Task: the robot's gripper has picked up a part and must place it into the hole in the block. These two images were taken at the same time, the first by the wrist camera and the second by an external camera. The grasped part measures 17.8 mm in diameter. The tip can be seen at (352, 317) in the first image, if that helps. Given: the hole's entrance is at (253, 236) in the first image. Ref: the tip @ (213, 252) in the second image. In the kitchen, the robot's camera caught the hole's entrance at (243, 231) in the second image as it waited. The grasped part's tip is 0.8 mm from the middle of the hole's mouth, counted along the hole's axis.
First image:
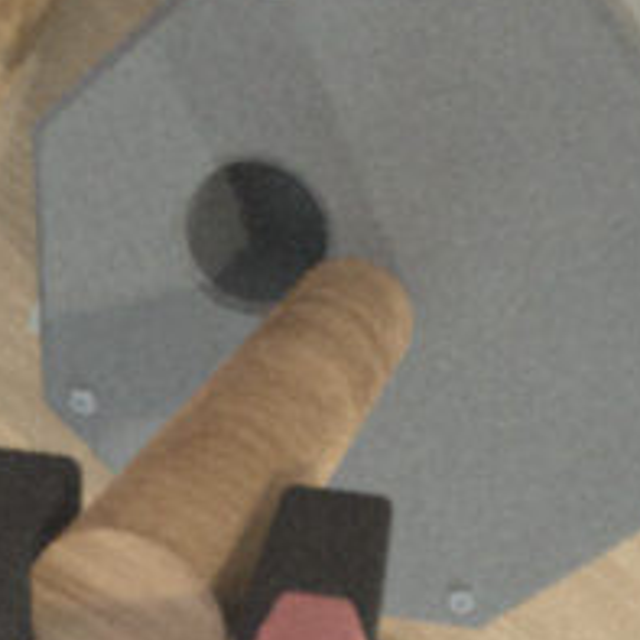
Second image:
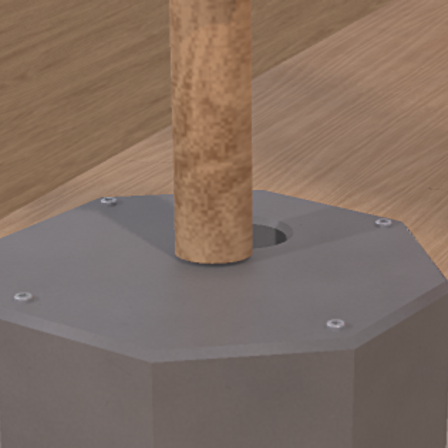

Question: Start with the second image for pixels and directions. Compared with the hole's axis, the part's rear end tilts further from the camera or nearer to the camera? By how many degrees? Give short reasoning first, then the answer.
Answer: If it were straight, the part would be seen about 70° from end-on
It's seen about 74° from end-on
Its rear end leans 74 - 70 = 4° further from the camera, so its tip points nearer to the camera
Answer: Further, 4 degrees

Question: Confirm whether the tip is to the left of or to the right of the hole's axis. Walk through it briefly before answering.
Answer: Tip at (213, 252), hole at (243, 231)
Gap along the axis ≈ 0.8 mm
Pushed straight in, it lands at (213, 255)
Its miss has a component of 29.7 px to the left
Scale that way ≈ 4.3 px/mm
Offset = 29.7 / 4.3 = 6.9 mm
Answer: Left

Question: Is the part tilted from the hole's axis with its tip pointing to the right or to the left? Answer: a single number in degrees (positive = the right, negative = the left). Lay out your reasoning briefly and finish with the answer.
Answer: Tip at (213, 252)
50 mm back along its center line: (210, 31)
If it were straight, that would be at (212, 34)
The difference has a component of 1.6 px to the left
At about 4.61 px/mm, that's 1.6 / 4.61 = 0.3 mm
Its rear end leans asin(0.3 / 50) = 0° that way
Answer: 0

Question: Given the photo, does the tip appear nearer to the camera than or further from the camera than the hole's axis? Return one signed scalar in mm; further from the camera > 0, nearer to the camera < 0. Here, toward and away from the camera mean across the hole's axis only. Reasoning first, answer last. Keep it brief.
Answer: The second image: tip at (213, 252), hole at (243, 231)
The first image: tip at (352, 317), hole at (253, 236)
Let g be the gap along the axis, d the offset away from the second image's camera, and s the offset to the right in the second image
s ≈ -6.9 mm
In the second image it looks -4.7 mm out along the axis: 0.94 g + 0.33 d = -4.7
In the first image it looks 17.8 mm across the axis (right is positive): -0.9 d - 0.44 s = 17.8
Solving: g = 0.8 mm, d = -16.4 mm
Answer: -16.4
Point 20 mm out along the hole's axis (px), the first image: (216, 279)
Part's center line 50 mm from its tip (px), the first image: (244, 461)
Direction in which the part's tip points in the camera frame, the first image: [0.15, -0.44, 0.89]
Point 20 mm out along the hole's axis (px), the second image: (243, 149)
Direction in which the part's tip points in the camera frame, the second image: [-0.01, 0.92, 0.40]
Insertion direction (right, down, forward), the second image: [-0.02, 0.89, 0.46]
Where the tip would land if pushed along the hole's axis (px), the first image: (353, 315)

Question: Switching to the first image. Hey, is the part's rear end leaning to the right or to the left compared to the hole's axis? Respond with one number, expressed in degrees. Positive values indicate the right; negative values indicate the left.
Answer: -4

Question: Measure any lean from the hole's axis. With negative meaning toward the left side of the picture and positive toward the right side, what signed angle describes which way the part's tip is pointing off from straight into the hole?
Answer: +4°
